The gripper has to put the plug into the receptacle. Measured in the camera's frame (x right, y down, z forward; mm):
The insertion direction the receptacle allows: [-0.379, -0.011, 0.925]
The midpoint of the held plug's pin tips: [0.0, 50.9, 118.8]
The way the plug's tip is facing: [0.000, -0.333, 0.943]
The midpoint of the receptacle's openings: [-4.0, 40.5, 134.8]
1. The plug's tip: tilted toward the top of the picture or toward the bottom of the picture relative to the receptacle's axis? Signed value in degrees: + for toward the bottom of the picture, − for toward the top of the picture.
-19

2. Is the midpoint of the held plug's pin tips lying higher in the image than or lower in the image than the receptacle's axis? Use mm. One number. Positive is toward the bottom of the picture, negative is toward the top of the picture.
+10

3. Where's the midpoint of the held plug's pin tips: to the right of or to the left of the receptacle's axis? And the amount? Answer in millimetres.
2 mm left

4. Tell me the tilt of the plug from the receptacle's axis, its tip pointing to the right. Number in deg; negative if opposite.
+21
